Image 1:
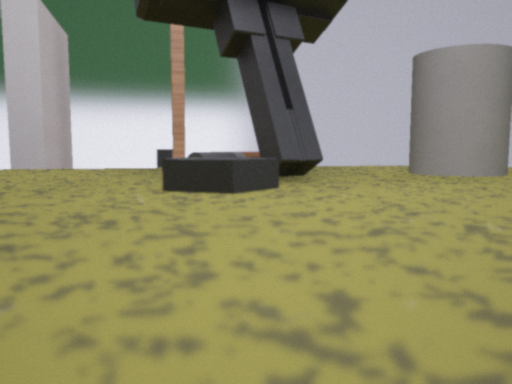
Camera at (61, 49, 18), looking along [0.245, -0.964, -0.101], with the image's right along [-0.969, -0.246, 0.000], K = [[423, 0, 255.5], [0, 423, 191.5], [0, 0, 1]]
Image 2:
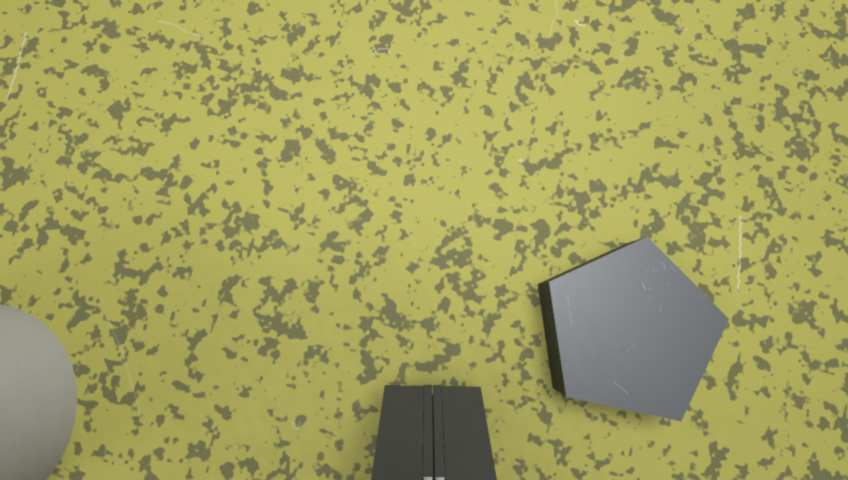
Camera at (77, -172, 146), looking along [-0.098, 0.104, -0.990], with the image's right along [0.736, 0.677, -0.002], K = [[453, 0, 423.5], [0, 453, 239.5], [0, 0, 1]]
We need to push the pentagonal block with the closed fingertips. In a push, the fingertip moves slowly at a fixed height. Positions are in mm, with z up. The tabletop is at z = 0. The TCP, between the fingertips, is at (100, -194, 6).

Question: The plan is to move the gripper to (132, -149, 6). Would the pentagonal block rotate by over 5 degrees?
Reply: Yes.

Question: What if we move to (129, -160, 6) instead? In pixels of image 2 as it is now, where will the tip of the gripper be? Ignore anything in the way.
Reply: (579, 396)
